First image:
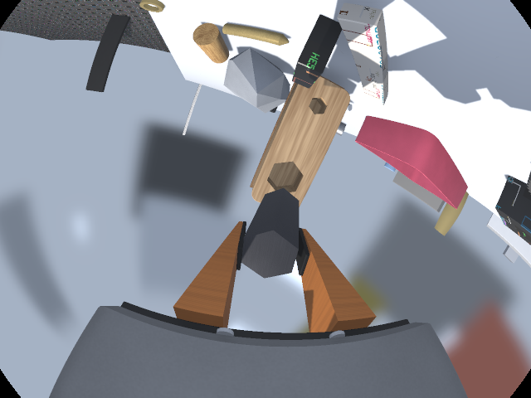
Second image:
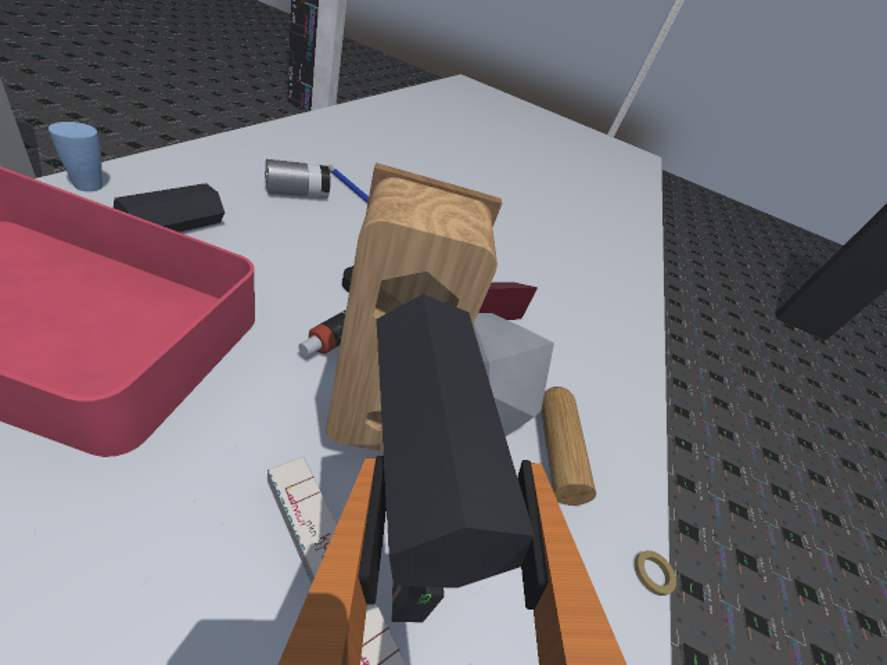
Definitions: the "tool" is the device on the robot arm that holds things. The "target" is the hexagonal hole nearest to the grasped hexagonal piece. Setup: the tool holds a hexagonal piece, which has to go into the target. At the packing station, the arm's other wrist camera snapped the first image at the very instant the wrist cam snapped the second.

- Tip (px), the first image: (280, 206)
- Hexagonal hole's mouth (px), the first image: (285, 177)
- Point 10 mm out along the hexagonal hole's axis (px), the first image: (286, 181)
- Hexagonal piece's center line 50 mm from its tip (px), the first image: (273, 236)
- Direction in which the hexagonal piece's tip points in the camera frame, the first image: [0.16, -0.35, 0.92]
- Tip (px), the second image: (423, 335)
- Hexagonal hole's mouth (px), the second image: (415, 307)
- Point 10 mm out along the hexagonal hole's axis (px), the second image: (413, 323)
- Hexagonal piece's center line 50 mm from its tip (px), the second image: (445, 470)
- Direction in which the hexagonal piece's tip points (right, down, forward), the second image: [-0.14, -0.69, 0.71]
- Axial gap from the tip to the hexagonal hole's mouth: 35.1 mm
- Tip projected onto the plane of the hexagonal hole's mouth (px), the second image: (428, 276)
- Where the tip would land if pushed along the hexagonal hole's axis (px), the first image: (277, 191)
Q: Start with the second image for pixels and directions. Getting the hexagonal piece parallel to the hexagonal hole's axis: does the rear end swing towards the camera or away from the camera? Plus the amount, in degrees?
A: Towards, 1 deg
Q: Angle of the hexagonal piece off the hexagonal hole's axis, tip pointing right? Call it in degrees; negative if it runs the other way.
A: -10
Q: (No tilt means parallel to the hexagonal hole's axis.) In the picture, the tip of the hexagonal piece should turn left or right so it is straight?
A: right
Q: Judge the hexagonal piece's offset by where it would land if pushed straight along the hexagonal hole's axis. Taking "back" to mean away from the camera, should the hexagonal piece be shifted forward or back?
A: back
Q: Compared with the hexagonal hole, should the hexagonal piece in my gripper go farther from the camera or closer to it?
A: It should go farther from the camera.
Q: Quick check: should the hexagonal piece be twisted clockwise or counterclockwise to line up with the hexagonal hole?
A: clockwise
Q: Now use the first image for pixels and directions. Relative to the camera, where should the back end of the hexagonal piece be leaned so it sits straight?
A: Away from the camera
